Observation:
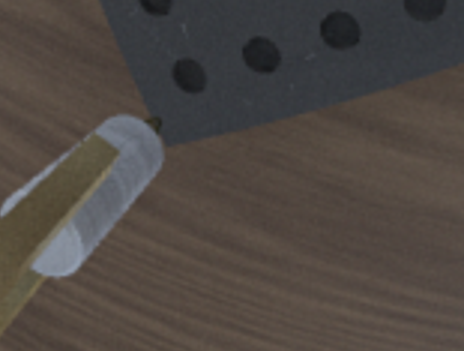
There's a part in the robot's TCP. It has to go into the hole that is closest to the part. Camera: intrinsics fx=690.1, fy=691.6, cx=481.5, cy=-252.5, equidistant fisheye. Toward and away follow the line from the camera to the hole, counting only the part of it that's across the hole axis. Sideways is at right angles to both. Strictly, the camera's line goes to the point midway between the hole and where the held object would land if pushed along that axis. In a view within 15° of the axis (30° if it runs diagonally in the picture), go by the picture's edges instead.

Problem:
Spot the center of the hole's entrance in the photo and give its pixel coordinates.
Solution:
(189, 76)
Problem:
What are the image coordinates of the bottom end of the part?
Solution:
(158, 120)
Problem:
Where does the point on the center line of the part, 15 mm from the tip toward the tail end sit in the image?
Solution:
(138, 140)
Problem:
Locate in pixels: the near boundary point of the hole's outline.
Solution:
(201, 65)
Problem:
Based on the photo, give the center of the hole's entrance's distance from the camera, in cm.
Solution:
20.3 cm
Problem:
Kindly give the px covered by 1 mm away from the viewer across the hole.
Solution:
2.9
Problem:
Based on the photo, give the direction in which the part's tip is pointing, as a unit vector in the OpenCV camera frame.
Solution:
[-0.14, 0.20, 0.97]
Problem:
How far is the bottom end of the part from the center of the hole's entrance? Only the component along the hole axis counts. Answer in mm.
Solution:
24.5 mm
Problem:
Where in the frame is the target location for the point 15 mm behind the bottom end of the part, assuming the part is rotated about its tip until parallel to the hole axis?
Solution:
(130, 145)
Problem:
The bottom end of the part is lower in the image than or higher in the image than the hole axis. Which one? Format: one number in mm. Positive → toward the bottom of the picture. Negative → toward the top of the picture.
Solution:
3.2
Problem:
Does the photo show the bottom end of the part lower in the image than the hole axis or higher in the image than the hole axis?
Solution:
lower
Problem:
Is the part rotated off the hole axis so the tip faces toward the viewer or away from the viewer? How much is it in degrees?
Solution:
10° away
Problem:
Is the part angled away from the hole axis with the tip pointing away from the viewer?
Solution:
yes
